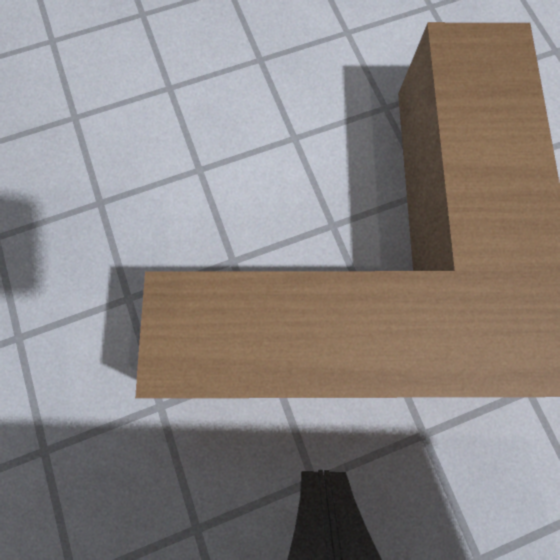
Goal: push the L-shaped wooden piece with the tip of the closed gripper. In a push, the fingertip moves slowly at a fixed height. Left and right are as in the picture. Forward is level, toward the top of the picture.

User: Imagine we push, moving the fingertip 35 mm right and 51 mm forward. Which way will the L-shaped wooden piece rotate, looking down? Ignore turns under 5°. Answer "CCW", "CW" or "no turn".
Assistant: CCW

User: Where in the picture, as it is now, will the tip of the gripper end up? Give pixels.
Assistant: [459, 268]

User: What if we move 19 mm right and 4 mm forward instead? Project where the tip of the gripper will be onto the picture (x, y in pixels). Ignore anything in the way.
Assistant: [407, 474]

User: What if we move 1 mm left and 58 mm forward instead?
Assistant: [313, 237]

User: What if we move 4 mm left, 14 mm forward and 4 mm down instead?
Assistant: [301, 425]
